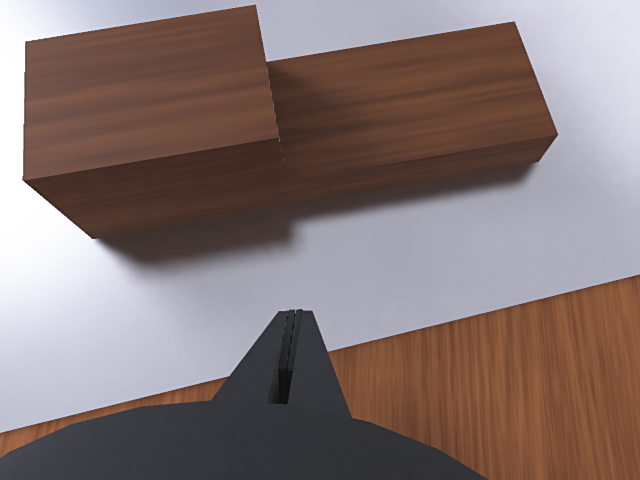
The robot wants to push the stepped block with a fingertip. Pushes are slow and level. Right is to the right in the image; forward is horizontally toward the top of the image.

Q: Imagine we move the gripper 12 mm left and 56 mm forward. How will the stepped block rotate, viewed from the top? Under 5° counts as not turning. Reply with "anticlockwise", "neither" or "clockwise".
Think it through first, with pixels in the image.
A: The push goes from (296, 329) to (260, 144).
In the image, it goes mostly up.
The center of mass is at (254, 123). Projected to the push's height, it's at (253, 119).
The push's line passes through the center of mass.
Pushing up, through the center of mass, slides it with almost no turn.
Answer: neither
